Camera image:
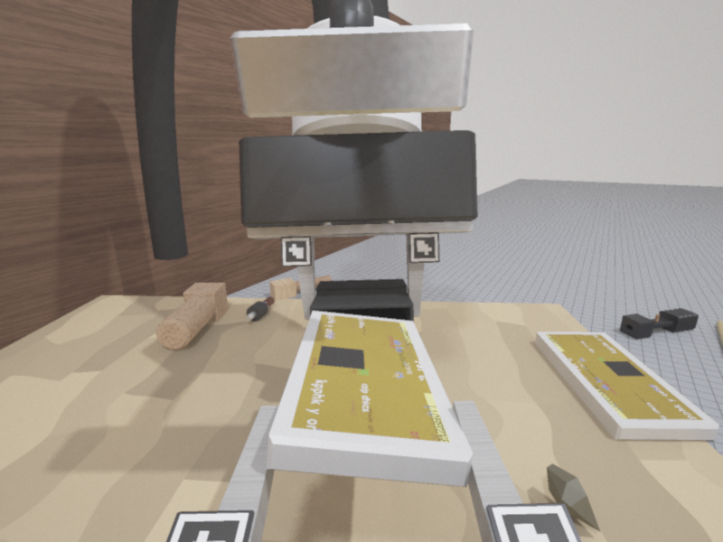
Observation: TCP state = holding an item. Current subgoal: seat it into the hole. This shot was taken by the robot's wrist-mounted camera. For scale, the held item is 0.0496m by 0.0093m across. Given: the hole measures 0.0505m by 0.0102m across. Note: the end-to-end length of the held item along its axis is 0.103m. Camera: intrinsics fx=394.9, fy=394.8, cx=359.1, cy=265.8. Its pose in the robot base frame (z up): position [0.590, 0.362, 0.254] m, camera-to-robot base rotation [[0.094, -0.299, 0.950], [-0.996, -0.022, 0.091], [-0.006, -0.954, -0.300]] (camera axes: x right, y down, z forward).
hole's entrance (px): (361, 318)
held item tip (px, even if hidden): (361, 324)
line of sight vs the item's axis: 19°
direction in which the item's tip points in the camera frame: [-0.01, -0.18, 0.98]
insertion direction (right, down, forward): [0.01, -0.14, 0.99]
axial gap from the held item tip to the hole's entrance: 10.5 mm
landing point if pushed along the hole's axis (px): (361, 318)
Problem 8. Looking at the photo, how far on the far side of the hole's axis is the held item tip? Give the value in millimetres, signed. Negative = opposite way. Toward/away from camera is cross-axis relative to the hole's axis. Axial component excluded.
-0.1
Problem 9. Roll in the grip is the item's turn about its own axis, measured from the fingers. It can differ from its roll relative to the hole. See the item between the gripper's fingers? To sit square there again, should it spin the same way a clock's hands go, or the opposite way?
It should spin the opposite way to a clock's hands, by 8°.
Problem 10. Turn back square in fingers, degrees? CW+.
-8°
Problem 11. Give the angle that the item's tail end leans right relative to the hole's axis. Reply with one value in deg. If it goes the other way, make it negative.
+1
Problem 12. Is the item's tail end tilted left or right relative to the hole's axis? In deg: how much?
right, 1°
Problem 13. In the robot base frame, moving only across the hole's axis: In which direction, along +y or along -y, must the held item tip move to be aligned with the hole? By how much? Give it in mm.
0.0 mm
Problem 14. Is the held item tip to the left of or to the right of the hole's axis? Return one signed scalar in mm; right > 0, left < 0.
0.0
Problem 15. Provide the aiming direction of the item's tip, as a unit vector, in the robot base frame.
[0.99, 0.11, -0.12]
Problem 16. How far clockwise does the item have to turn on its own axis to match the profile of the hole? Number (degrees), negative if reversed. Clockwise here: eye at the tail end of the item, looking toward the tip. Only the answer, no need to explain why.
-8
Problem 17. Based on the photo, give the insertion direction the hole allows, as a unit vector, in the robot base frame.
[0.98, 0.09, -0.16]
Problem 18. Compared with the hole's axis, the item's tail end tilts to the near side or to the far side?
far side
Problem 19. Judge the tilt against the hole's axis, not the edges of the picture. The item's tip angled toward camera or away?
toward
